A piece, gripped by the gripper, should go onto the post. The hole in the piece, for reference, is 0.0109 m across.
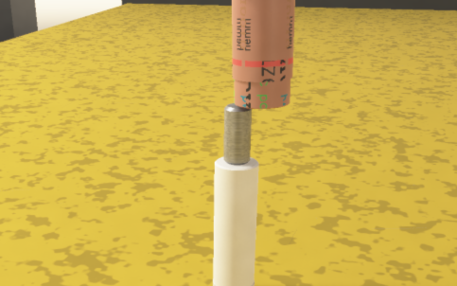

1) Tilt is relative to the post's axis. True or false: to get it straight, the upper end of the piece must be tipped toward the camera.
True

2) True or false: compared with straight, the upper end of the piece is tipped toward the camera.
False
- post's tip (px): (238, 105)
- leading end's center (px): (262, 103)
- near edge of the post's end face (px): (238, 108)
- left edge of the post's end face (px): (227, 105)
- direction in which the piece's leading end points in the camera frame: [0.03, 0.91, 0.41]
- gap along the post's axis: 1.2 mm
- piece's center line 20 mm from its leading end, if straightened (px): (264, 46)
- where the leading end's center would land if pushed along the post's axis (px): (261, 106)
